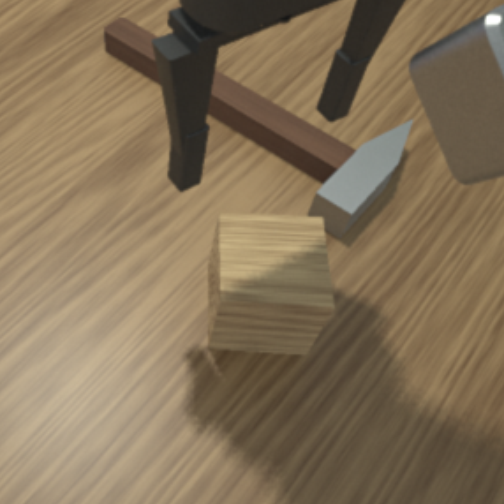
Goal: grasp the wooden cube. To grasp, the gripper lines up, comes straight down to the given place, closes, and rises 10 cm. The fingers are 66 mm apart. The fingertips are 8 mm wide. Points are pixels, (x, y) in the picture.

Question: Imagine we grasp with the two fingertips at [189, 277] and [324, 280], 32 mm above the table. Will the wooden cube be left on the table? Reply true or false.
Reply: false
